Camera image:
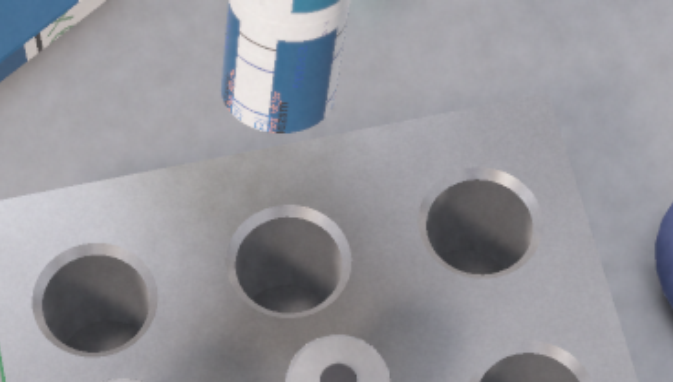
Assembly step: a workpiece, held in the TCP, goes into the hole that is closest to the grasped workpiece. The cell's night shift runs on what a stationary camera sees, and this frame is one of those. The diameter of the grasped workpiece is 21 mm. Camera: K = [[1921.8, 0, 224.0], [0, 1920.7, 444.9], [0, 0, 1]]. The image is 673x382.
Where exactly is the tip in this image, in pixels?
[277, 92]
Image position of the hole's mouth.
[288, 260]
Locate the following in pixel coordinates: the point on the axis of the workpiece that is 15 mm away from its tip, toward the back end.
[285, 32]
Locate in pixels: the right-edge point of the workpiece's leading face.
[334, 96]
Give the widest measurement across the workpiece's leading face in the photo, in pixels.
114 px
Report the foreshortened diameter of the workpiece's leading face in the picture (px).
82 px
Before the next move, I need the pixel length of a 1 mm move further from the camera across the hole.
4.1
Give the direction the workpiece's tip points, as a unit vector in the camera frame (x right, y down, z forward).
[-0.06, 0.56, 0.83]
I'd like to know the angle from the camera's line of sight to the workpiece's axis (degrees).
44°
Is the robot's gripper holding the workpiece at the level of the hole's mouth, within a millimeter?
no
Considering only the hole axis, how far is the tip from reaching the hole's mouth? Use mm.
78.8 mm
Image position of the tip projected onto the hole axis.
[292, 70]
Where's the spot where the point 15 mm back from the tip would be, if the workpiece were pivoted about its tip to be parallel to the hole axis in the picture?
[278, 47]
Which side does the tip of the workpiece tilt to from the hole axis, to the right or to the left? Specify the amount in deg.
left, 4°
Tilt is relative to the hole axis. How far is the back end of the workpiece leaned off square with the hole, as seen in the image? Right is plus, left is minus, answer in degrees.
4°
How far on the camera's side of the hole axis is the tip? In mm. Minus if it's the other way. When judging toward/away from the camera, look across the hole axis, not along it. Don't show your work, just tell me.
+4.7
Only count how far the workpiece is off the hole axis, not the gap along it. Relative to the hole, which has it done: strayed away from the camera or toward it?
toward
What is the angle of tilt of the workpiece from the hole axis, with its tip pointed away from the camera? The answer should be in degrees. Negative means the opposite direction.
-13
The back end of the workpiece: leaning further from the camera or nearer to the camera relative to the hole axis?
further
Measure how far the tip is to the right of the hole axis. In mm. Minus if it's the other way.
-2.6
